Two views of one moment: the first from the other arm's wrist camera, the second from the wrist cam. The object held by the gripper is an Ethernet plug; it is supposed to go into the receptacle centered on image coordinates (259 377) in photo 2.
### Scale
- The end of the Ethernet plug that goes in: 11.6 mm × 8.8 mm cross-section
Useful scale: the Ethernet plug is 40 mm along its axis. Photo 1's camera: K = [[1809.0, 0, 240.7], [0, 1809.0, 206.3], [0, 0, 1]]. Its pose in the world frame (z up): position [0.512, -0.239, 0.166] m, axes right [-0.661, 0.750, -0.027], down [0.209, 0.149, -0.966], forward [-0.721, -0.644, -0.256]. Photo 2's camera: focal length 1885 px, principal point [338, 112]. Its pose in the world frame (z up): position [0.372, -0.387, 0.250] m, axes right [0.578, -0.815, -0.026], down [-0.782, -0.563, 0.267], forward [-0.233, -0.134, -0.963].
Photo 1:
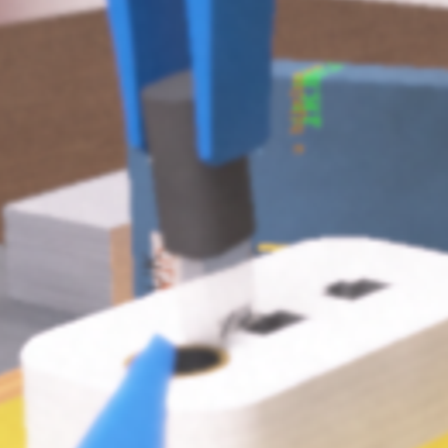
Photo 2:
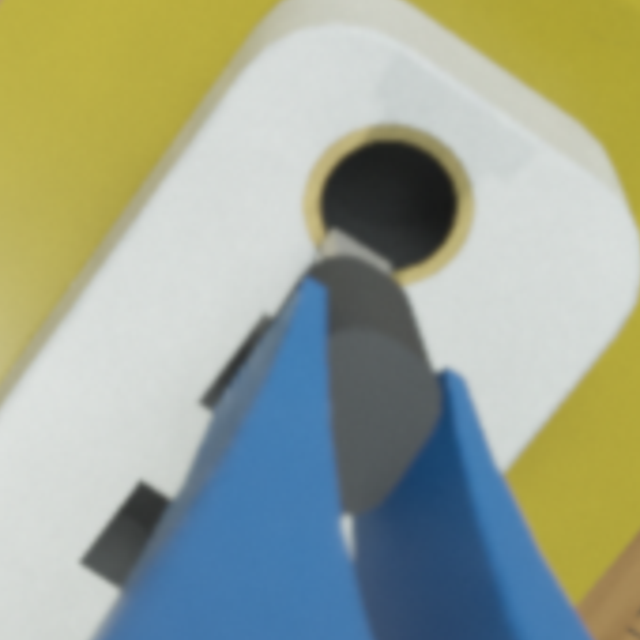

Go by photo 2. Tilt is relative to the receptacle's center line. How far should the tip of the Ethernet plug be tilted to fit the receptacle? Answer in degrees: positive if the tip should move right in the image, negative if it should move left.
+3.3°
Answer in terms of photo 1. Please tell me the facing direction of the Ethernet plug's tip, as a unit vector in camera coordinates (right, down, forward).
[0.11, 0.93, 0.35]
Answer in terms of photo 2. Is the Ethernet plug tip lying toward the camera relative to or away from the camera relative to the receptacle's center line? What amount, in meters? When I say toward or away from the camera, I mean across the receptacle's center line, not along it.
Toward, 0.0109 m
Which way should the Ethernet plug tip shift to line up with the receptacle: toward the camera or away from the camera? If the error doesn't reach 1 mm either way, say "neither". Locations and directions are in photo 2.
Away
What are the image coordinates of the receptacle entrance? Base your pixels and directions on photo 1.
[272, 323]
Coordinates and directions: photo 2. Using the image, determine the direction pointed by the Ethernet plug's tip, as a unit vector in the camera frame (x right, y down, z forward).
[-0.05, -0.16, 0.99]
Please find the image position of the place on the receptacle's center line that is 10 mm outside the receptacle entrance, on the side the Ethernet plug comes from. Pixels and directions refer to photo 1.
[271, 264]
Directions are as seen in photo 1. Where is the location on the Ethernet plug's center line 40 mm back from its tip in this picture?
[190, 86]
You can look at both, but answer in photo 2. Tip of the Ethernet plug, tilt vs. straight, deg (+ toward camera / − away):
-6.9°
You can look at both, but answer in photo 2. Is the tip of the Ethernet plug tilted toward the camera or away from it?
away
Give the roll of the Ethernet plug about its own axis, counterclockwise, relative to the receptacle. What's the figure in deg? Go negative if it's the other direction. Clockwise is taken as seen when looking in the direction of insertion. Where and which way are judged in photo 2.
1.8
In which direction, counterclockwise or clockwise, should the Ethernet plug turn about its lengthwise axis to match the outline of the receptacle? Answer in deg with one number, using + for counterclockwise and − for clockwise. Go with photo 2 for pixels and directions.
-1.8
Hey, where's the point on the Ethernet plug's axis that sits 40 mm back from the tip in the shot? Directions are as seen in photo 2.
[349, 422]
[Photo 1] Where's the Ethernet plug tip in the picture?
[221, 329]
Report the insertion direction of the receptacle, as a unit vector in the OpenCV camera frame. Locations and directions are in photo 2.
[0.03, -0.27, 0.96]
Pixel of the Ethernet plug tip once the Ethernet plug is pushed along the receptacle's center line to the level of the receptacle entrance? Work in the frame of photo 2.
[328, 285]
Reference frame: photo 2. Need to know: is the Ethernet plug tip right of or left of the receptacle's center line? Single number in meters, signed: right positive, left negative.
0.0058
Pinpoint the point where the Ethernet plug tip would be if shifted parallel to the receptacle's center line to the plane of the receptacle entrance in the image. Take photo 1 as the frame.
[221, 343]
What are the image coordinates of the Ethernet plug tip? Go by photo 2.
[328, 293]
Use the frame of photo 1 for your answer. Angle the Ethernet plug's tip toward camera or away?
toward
